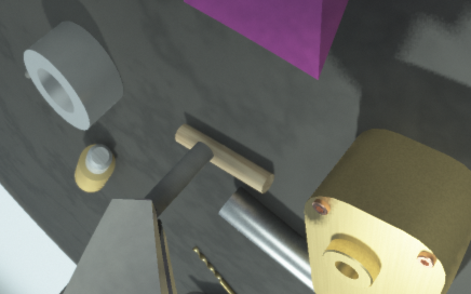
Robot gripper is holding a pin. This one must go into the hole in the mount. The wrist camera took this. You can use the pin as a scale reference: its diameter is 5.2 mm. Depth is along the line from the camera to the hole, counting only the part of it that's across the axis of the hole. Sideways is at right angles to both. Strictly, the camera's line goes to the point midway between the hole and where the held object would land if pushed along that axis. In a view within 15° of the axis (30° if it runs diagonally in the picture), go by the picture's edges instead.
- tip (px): (205, 149)
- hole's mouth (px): (346, 270)
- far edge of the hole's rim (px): (341, 273)
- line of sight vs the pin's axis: 66°
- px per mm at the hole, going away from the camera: 1.8
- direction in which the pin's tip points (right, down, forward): [0.54, -0.71, 0.46]
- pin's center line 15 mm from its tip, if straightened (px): (163, 194)
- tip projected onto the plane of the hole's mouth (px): (208, 146)

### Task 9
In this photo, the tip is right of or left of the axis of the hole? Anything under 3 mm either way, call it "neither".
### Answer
left

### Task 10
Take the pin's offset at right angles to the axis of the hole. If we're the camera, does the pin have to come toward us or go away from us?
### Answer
away from us
